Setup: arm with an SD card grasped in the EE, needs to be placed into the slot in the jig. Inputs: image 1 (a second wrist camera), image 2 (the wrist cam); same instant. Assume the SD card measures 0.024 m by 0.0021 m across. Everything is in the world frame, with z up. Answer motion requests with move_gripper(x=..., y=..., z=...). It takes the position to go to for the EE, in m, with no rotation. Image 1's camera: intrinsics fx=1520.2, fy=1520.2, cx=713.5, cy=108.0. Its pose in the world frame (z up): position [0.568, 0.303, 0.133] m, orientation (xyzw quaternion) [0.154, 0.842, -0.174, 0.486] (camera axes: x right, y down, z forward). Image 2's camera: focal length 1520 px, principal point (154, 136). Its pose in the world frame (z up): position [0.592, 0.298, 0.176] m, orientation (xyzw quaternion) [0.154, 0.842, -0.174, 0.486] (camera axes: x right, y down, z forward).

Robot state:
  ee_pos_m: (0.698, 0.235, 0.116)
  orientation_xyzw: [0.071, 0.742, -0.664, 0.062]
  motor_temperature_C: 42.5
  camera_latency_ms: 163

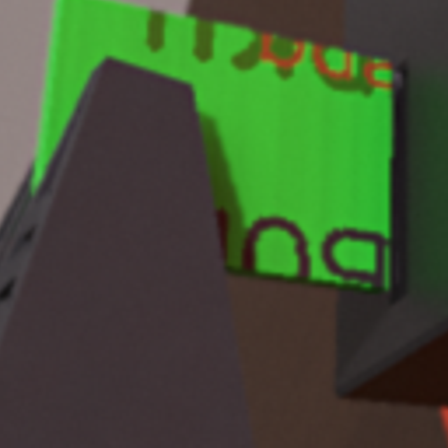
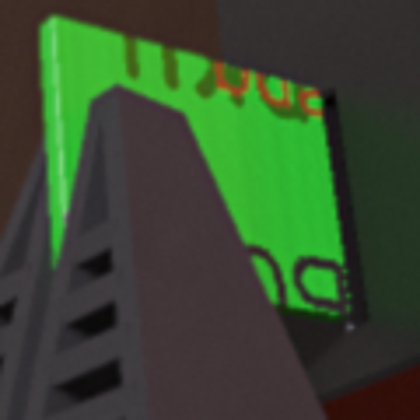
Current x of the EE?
0.698

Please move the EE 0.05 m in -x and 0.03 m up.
move_gripper(x=0.648, y=0.235, z=0.146)
